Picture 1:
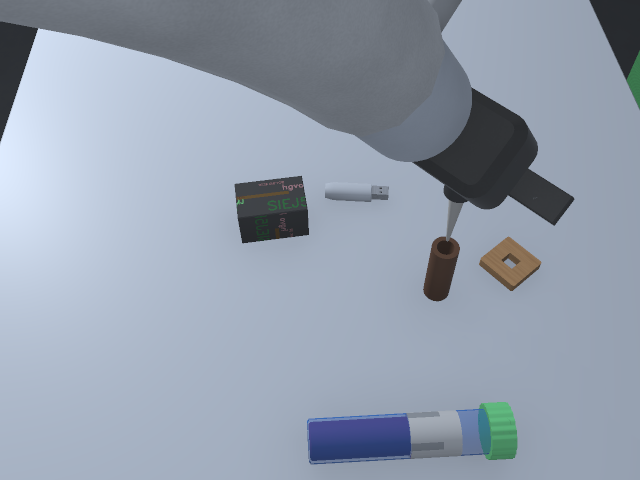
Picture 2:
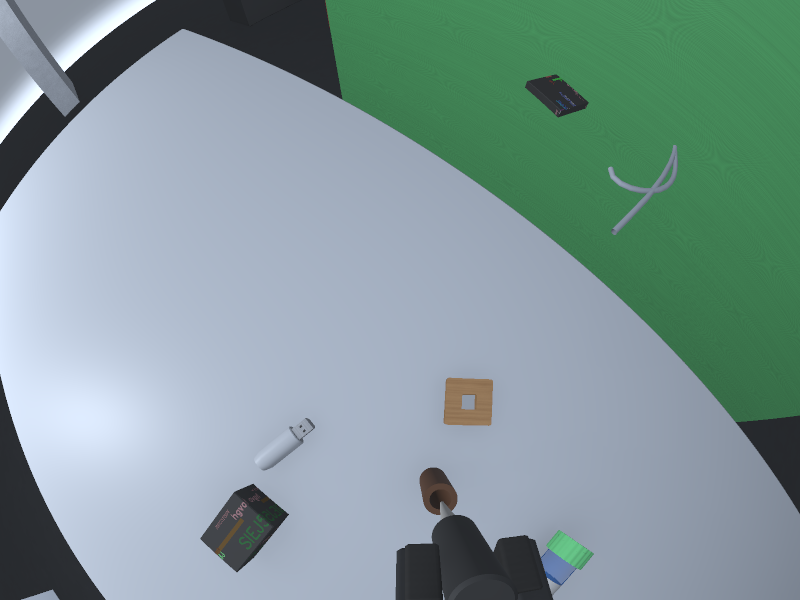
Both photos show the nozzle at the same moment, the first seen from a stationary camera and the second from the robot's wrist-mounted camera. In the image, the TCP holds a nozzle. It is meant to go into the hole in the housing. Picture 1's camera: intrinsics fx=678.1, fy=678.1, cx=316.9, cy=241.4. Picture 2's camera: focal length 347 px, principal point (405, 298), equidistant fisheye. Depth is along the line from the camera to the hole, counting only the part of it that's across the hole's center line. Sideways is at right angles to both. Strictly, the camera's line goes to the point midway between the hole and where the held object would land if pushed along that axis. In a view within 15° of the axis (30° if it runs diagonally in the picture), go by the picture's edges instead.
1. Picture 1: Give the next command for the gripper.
It's lined up and straight, so slide it straight in.
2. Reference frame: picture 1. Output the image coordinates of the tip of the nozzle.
(447, 240)
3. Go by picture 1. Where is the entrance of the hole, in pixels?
(445, 247)
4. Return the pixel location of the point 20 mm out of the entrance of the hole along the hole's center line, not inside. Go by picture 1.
(450, 227)
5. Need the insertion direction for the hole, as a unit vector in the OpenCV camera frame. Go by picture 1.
[0.02, 0.59, 0.81]
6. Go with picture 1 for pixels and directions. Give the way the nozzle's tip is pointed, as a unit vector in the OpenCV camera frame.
[0.02, 0.59, 0.81]
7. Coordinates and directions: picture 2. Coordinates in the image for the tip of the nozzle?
(442, 503)
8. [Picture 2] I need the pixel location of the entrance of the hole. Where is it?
(440, 499)
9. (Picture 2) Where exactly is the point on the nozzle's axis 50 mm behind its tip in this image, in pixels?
(457, 541)
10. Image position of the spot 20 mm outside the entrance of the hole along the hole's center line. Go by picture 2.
(445, 510)
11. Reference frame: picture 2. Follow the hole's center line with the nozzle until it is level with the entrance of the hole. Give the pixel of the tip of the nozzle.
(440, 499)
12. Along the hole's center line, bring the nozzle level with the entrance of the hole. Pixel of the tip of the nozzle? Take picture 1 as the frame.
(445, 247)
